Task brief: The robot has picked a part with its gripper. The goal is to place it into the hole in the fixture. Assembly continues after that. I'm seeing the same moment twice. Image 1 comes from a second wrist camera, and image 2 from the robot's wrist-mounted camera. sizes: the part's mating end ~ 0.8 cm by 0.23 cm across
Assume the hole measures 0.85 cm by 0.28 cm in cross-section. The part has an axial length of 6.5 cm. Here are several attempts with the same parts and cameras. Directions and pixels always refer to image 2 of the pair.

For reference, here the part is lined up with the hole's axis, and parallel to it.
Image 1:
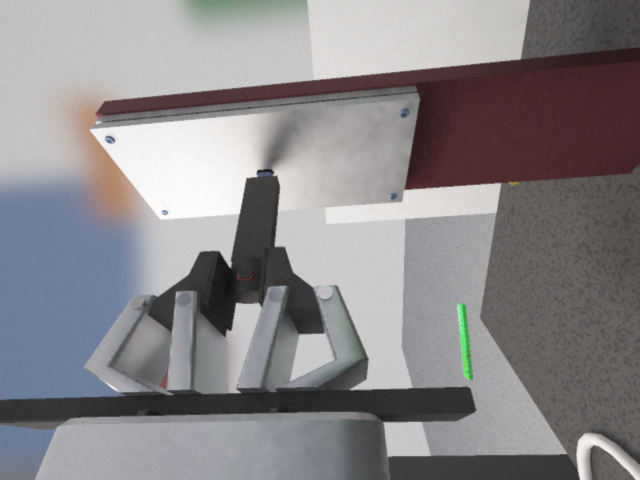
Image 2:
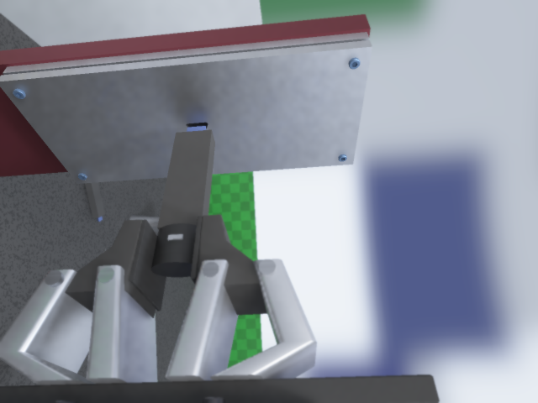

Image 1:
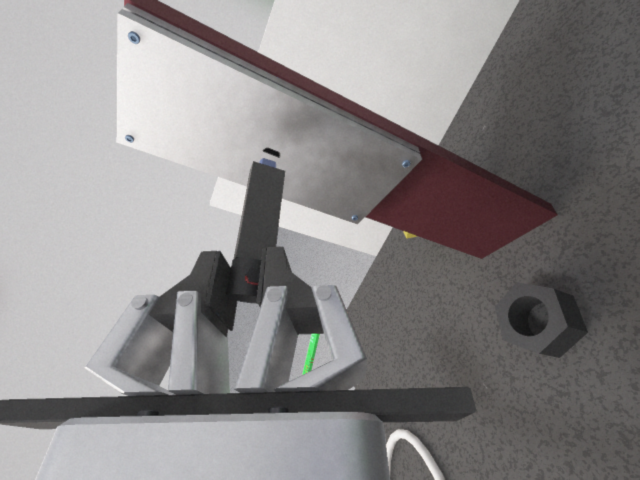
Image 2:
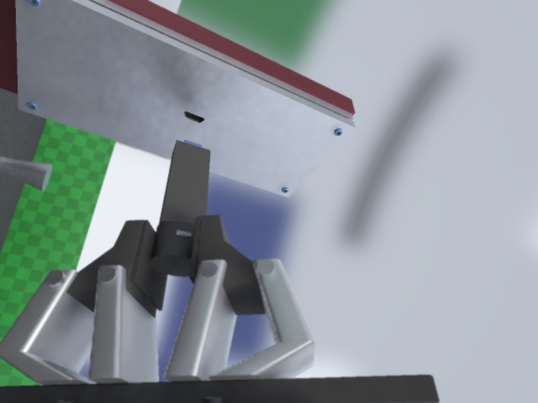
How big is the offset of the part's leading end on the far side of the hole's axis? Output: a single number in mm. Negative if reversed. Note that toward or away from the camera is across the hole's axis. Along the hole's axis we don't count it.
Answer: 4
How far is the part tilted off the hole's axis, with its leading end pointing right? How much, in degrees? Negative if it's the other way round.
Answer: -1
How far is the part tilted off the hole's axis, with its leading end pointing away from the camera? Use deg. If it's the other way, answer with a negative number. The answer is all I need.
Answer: 10
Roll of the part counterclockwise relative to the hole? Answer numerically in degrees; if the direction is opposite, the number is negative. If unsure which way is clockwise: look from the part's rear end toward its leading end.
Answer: 4
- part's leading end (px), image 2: (192, 144)
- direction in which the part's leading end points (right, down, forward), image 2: [-0.06, -0.70, 0.71]

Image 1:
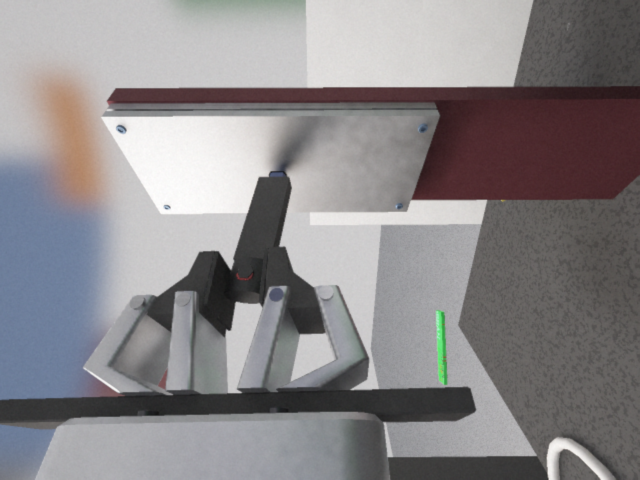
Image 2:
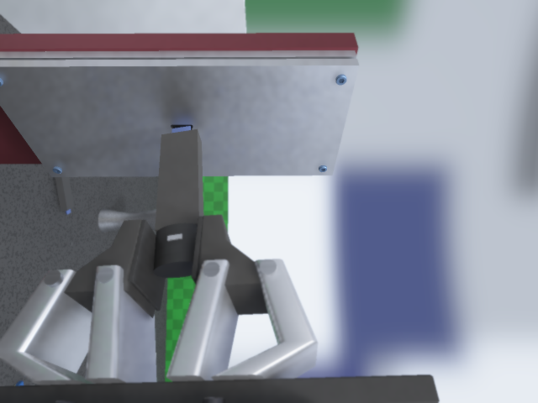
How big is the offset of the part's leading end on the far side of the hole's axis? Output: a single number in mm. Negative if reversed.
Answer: 0
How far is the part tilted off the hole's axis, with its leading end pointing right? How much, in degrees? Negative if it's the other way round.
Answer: -6
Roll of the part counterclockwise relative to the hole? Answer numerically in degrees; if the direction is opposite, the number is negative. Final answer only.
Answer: 6
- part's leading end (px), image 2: (182, 129)
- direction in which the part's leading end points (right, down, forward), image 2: [-0.12, -0.80, 0.58]
